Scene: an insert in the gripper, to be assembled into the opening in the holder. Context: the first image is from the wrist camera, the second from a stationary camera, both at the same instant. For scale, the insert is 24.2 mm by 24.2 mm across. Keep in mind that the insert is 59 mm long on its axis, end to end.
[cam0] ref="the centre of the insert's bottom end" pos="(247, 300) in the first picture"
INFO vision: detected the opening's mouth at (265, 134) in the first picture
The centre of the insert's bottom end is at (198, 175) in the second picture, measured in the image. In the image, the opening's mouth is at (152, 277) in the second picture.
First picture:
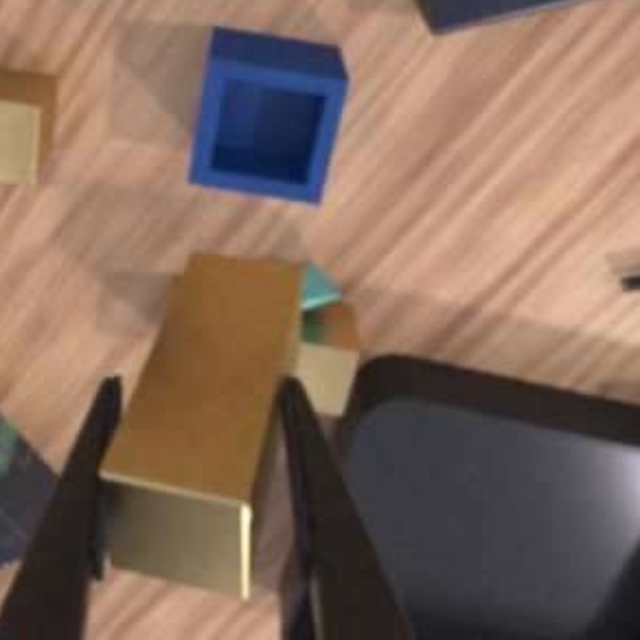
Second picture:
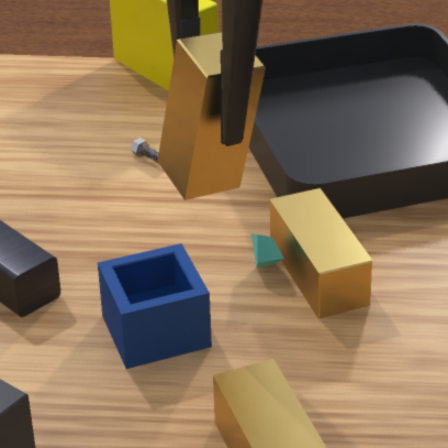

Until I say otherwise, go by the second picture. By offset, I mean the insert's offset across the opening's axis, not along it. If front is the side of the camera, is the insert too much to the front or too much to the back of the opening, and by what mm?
Too much to the back, 5.3 mm.
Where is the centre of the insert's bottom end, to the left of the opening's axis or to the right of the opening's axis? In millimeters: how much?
20.2 mm right
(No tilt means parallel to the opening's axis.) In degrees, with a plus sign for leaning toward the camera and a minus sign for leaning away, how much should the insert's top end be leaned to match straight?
-7°
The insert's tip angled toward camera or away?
away
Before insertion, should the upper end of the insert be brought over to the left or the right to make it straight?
left
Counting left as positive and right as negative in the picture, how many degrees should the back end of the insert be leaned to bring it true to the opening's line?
10°
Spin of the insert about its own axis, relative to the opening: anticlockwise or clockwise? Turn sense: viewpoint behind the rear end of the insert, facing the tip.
anticlockwise
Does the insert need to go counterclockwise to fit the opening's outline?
No
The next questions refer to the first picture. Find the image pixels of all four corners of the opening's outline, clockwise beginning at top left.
(224, 80), (325, 96), (304, 185), (208, 169)
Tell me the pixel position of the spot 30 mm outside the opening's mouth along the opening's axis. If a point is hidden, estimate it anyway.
(266, 187)
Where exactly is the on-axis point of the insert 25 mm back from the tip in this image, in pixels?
(222, 383)
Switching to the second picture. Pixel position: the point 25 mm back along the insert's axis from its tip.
(207, 125)
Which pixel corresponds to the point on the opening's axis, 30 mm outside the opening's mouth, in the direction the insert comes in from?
(148, 216)
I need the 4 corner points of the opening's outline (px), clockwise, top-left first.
(112, 266), (173, 252), (193, 288), (130, 303)
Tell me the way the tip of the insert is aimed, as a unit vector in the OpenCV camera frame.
[-0.20, 0.76, 0.61]
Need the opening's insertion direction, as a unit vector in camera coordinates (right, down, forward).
[-0.02, 0.84, 0.54]
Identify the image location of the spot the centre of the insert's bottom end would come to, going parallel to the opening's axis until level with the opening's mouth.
(202, 266)
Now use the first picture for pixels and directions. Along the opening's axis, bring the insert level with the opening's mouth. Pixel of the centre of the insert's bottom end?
(250, 203)
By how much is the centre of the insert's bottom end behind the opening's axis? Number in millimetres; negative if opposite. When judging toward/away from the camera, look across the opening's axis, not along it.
20.5
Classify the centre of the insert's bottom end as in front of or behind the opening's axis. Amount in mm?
20.5 mm behind
